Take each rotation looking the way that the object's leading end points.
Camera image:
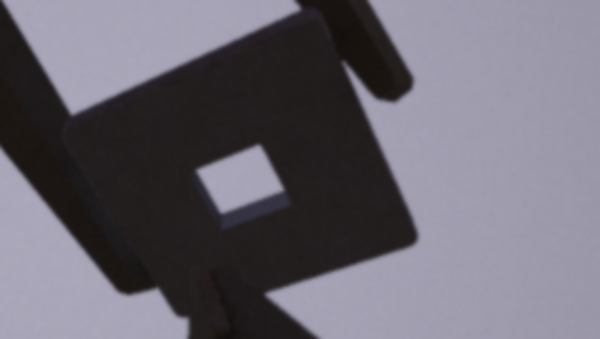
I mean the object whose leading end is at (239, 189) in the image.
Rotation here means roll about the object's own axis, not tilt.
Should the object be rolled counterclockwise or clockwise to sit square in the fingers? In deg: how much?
Clockwise, 20°
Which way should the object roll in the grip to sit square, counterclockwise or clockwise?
Clockwise
